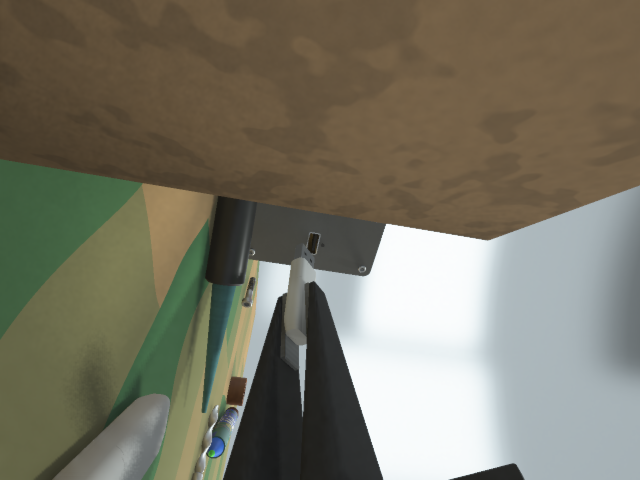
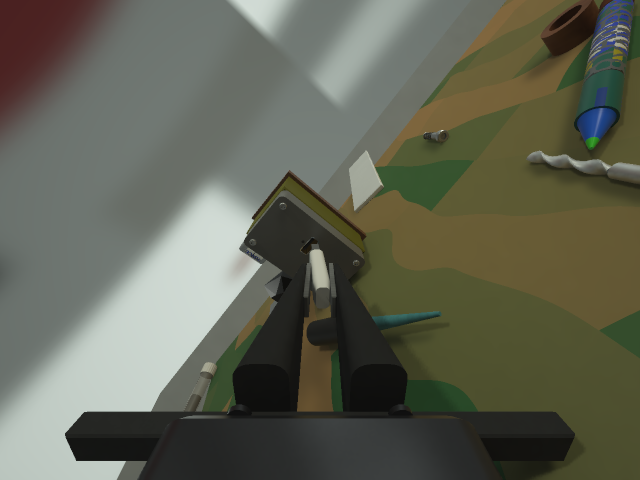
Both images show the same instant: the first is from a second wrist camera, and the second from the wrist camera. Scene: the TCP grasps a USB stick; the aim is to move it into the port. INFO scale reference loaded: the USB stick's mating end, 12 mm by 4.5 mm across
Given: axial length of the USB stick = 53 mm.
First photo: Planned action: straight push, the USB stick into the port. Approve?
No. Swing the USB stick's tail end 7° closer to the camera, pivoting on its tip. Twist it 41° clockwise, as seen from its tail end. Shift the USB stick 3.8 mm right and 1.1 mm closer to the camera. Then slide it straight in.
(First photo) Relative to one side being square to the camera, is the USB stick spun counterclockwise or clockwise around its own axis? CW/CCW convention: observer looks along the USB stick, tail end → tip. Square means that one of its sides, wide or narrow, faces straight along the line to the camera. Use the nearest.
Counterclockwise
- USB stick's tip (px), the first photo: x=305, y=251
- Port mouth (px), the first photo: x=312, y=243
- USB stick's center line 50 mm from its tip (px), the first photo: x=298, y=331
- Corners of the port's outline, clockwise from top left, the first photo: x=310, y=232, x=319, y=234, x=315, y=254, x=306, y=252
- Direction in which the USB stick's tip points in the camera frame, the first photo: [0.02, -0.62, 0.78]
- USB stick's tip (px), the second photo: x=315, y=252
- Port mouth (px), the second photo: x=309, y=246
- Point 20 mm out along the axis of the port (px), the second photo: x=308, y=261
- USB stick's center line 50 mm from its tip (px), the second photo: x=322, y=295
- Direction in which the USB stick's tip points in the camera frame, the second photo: [-0.08, -0.35, 0.93]
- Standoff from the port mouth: 6.5 mm
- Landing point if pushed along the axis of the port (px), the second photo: x=315, y=247
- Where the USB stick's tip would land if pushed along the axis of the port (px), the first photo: x=305, y=245
